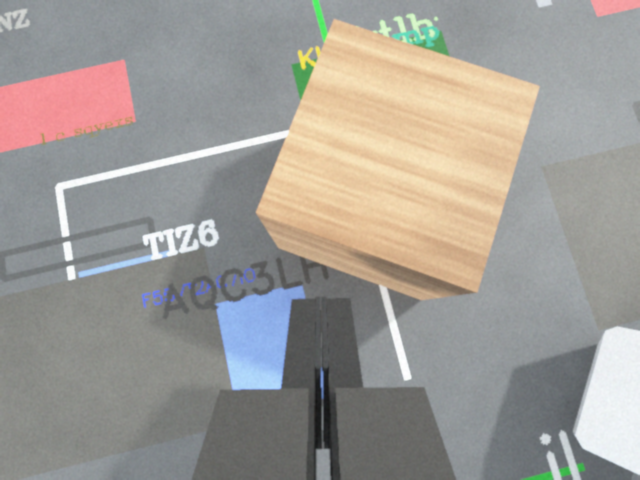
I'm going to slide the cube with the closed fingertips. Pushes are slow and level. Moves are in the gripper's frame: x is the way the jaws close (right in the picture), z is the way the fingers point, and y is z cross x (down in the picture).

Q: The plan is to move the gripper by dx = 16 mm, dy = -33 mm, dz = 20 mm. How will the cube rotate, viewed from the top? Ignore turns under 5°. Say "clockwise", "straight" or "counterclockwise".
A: straight

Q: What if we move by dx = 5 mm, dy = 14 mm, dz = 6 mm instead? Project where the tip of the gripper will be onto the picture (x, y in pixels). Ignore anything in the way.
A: [336, 358]

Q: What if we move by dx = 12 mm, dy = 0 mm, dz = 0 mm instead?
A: [363, 331]
